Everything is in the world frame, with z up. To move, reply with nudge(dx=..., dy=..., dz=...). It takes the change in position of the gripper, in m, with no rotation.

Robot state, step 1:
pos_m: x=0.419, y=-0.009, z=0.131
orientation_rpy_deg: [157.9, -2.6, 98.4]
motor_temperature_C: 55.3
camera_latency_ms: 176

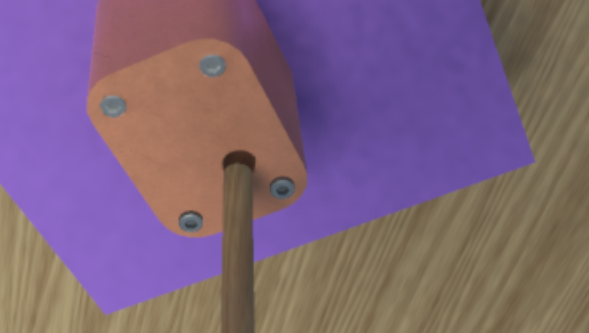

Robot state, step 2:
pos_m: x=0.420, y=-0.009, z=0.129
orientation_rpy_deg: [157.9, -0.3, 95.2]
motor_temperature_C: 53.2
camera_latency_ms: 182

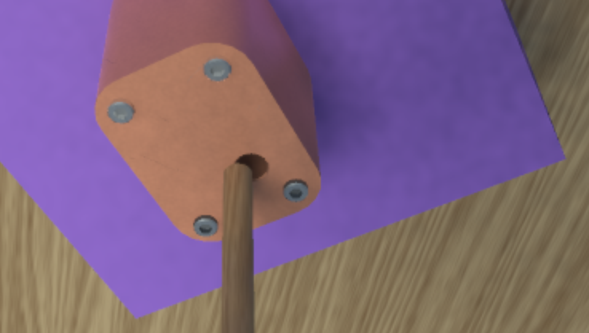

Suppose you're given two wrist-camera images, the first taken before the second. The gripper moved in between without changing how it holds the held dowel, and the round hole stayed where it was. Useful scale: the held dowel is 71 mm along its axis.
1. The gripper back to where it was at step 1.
nudge(dx=-0.001, dy=0.000, dz=0.002)

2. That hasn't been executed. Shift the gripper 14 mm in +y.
nudge(dx=0.000, dy=0.014, dz=0.000)

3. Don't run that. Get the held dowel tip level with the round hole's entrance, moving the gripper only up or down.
nudge(dx=0.000, dy=0.000, dz=0.000)
